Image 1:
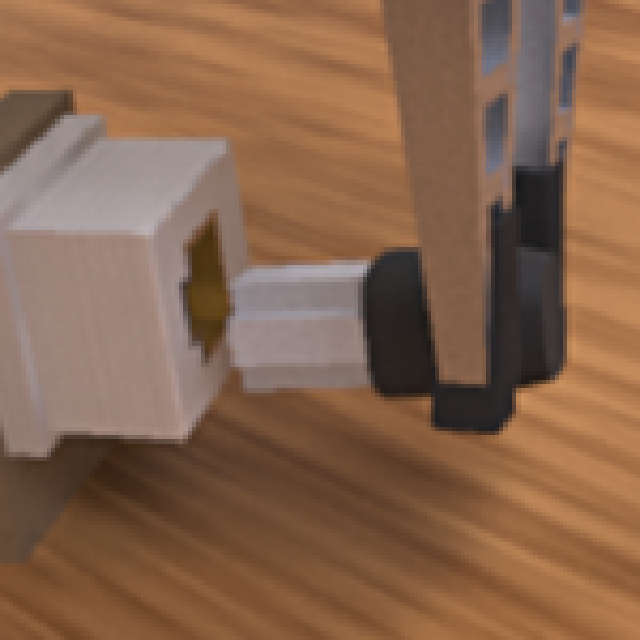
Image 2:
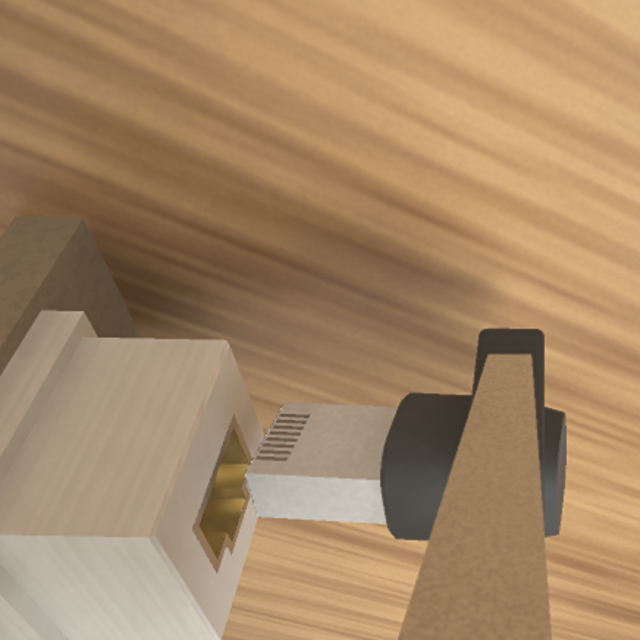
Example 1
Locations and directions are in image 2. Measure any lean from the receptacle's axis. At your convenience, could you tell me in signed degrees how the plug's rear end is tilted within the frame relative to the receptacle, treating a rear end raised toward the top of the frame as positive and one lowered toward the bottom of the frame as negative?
-2°

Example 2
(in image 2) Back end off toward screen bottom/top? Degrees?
Toward screen bottom, 2°

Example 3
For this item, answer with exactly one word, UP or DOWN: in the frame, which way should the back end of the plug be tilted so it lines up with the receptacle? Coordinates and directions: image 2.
UP

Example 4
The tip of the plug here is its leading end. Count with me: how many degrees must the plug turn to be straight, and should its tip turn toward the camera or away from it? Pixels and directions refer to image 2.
4 degrees, toward the camera.

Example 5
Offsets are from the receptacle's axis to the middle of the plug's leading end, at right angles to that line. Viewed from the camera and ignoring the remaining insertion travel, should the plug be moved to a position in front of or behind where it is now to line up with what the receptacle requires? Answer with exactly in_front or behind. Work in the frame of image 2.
in_front

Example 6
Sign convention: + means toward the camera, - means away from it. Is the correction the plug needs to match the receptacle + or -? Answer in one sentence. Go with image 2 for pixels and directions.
The correction is +.

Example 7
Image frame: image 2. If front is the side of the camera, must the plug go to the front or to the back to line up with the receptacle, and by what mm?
To the front, 3 mm.

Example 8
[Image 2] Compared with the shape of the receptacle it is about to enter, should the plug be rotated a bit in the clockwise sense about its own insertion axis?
No

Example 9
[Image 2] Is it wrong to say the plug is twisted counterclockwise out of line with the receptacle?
Yes

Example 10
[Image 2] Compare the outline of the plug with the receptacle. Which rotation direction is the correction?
Counterclockwise

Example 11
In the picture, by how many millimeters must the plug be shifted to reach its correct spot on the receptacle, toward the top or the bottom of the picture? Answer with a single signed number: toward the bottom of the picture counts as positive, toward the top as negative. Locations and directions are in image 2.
+4 mm

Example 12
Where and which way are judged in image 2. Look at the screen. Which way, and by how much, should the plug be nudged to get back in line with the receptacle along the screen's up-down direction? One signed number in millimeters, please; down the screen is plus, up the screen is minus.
+4 mm
